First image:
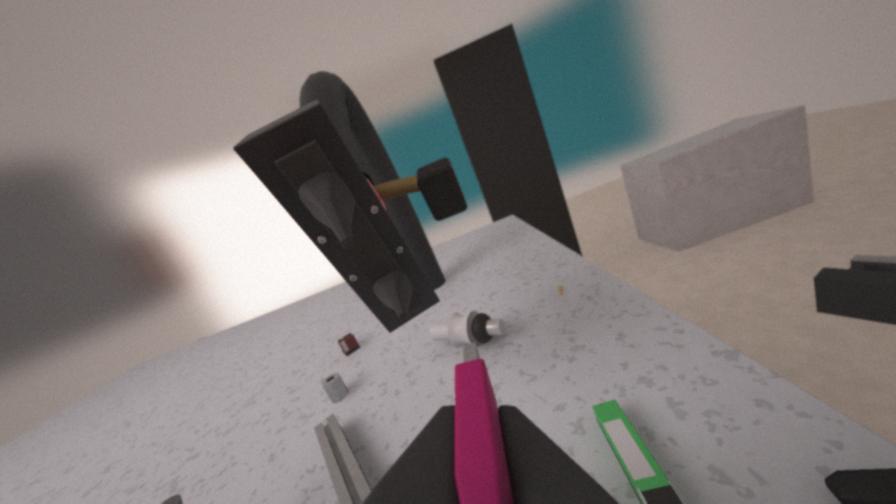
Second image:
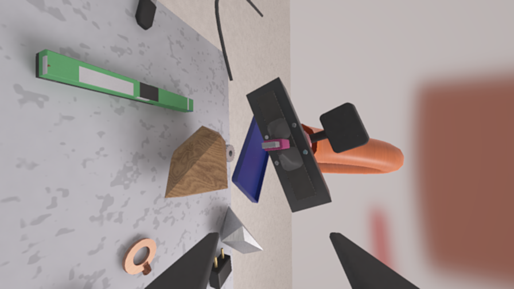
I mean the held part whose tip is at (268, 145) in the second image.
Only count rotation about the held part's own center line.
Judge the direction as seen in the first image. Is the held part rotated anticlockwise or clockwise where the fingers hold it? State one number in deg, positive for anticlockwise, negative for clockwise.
+16.1

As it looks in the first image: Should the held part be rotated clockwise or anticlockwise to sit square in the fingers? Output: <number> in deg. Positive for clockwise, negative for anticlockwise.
+16.1

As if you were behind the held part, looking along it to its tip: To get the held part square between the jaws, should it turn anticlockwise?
no

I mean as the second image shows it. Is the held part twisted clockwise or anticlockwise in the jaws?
clockwise
